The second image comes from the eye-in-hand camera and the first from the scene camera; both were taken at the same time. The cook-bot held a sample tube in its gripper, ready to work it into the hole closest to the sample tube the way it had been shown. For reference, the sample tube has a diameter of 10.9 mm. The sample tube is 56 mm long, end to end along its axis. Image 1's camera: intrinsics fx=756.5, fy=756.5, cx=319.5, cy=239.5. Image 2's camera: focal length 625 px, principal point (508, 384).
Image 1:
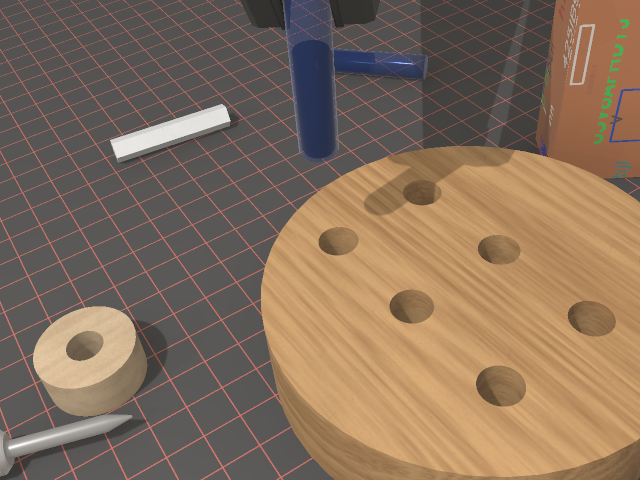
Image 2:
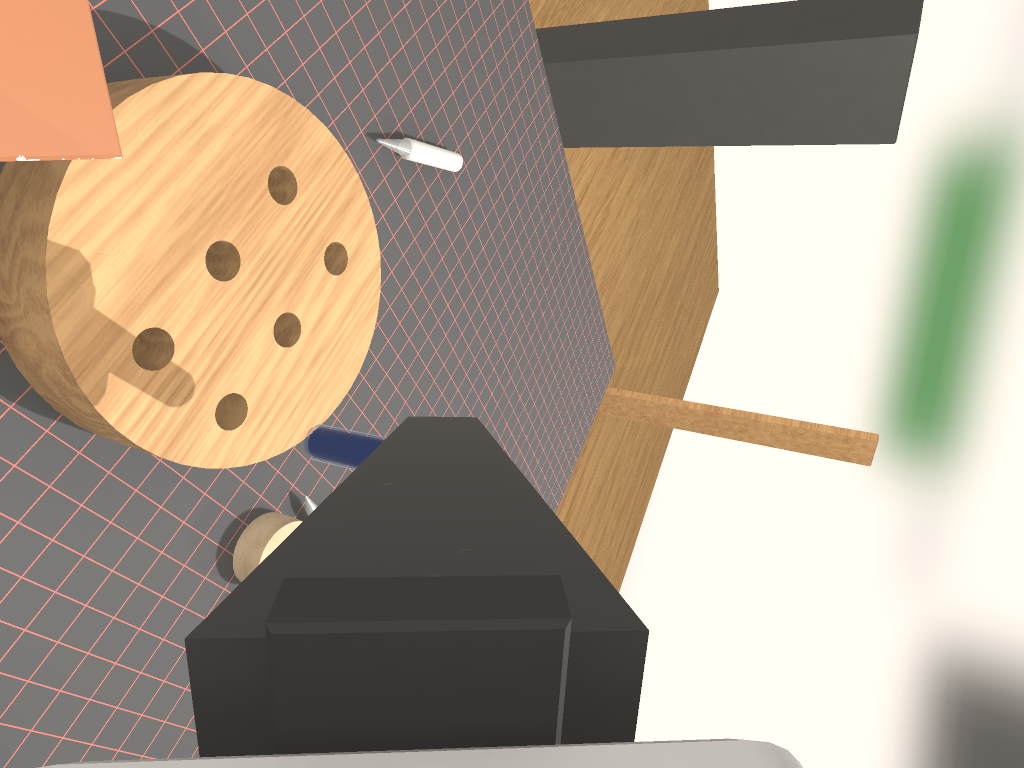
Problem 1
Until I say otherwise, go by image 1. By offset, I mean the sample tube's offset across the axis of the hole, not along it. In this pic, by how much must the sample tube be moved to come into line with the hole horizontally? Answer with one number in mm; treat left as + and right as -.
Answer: -3.0 mm
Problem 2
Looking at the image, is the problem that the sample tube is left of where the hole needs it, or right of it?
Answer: It's left of it.
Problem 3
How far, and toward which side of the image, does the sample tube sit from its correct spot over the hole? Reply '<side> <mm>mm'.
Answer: left 3.0mm
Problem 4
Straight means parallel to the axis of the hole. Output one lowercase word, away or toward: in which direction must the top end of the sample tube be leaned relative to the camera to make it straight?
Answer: away
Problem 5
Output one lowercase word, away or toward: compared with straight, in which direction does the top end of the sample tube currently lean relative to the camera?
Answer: toward
